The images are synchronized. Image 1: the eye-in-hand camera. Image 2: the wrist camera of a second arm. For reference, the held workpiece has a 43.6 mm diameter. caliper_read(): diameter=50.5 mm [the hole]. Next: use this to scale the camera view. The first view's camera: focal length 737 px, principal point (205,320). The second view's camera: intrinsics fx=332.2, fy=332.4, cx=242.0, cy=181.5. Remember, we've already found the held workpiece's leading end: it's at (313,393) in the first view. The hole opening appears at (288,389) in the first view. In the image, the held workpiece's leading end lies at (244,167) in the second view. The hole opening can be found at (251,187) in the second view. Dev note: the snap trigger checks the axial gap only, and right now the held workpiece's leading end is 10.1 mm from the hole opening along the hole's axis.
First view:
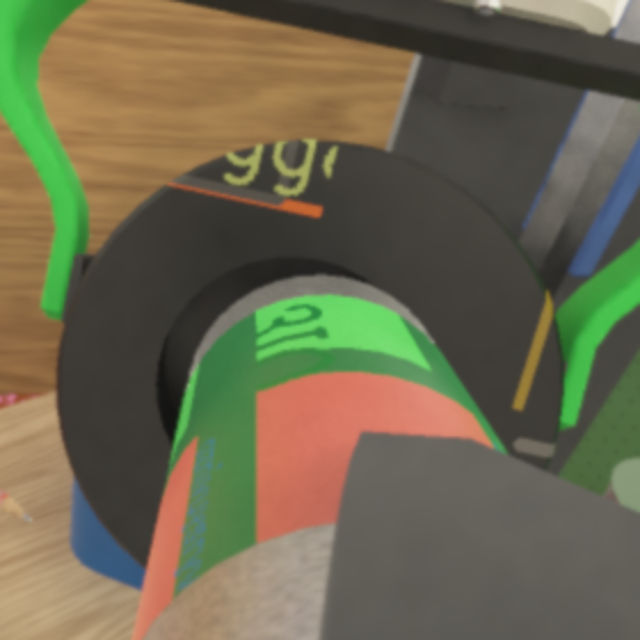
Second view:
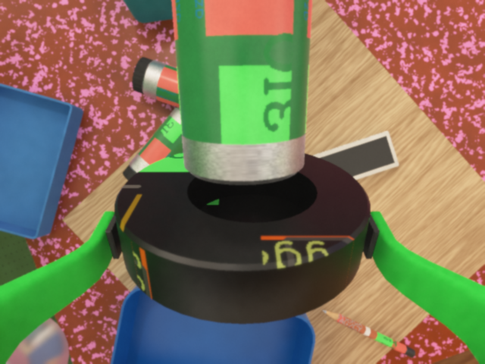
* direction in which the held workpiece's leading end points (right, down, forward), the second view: [0.01, 0.94, 0.33]
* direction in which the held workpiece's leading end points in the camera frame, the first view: [0.06, -0.32, 0.95]

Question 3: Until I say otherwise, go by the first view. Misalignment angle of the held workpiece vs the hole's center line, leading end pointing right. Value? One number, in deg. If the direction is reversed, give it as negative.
2

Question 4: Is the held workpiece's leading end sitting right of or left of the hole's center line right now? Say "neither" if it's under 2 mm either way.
right
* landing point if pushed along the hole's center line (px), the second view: (244,191)
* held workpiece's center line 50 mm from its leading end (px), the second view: (242,17)
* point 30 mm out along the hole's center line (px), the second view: (252,111)

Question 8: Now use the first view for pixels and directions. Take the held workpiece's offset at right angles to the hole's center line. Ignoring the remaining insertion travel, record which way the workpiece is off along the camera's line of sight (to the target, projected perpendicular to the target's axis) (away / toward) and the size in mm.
Toward, 1.4 mm

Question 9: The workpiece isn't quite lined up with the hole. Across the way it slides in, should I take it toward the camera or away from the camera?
away
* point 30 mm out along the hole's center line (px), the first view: (300,448)
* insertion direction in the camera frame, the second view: [0.00, 0.90, 0.44]

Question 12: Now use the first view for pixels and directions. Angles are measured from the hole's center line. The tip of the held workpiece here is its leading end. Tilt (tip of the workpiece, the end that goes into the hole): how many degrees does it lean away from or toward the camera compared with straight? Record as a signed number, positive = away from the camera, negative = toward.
-7°

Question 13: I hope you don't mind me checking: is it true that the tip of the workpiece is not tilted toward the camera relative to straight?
No
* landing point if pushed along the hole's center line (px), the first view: (308,377)
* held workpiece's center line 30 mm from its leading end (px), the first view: (329,483)

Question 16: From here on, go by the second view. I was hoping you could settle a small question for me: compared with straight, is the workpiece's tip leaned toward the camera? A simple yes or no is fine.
Yes

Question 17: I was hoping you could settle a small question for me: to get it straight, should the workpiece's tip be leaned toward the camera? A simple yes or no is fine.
No
